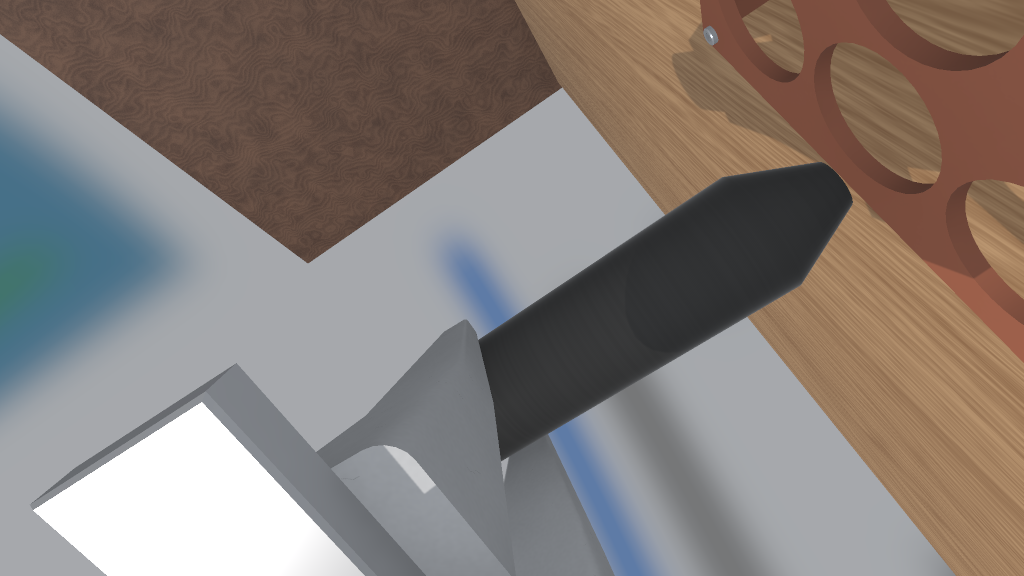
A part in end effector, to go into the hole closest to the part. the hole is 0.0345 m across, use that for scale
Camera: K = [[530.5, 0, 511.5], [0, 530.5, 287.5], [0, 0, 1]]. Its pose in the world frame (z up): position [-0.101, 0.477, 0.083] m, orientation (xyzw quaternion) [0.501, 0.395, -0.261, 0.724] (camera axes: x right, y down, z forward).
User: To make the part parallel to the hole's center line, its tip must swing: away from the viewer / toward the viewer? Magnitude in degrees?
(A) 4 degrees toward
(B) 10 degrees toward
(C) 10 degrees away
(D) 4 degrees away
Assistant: D

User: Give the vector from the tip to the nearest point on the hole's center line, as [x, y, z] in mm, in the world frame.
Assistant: [-10.5, 5.2, 0.0]

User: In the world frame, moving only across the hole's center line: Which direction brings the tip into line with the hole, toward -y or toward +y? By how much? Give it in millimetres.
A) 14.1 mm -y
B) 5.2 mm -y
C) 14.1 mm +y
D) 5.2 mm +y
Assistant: D

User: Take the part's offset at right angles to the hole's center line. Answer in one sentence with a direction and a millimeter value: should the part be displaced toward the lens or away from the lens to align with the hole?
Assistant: It should be displaced 9.1 mm toward the lens.

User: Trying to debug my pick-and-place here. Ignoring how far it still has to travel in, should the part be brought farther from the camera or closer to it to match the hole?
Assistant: Closer

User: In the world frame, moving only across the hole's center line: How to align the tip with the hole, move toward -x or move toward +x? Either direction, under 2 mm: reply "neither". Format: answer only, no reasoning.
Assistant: -x

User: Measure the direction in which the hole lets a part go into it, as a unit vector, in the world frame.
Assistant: [0.00, 0.00, -1.00]

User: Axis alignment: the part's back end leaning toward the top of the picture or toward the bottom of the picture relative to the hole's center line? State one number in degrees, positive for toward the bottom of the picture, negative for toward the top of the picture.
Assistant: 2

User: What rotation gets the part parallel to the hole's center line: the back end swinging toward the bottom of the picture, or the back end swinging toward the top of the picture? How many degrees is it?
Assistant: up, 2 degrees

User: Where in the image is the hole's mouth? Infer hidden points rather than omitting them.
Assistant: (870, 121)

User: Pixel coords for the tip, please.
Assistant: (833, 184)

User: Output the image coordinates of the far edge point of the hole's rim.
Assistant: (837, 143)

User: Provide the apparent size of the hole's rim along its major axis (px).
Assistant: 173 px

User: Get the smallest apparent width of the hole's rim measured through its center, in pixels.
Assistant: 94 px

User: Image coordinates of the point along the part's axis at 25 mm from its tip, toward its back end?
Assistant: (731, 248)

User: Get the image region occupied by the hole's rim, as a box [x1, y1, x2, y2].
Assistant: [814, 42, 941, 193]

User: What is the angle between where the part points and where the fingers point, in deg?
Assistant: 93 degrees

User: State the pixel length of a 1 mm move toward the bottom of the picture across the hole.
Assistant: 5.0

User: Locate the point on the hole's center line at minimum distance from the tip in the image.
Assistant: (829, 145)

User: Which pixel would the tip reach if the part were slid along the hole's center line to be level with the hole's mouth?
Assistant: (871, 161)
